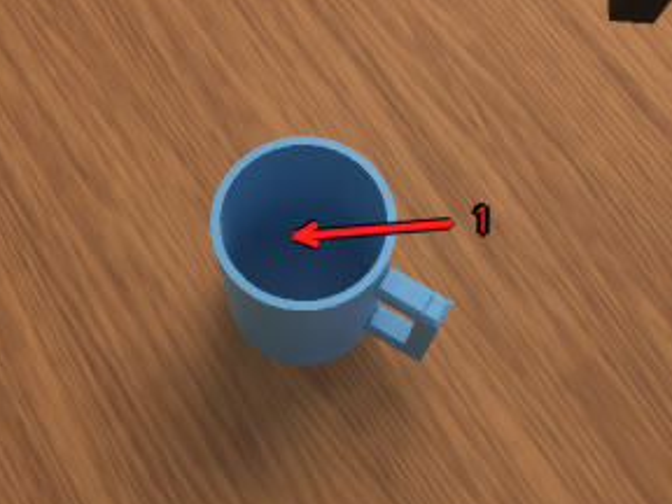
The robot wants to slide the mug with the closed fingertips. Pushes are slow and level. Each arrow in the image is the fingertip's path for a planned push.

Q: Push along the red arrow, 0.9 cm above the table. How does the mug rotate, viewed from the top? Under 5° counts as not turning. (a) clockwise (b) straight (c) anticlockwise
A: c
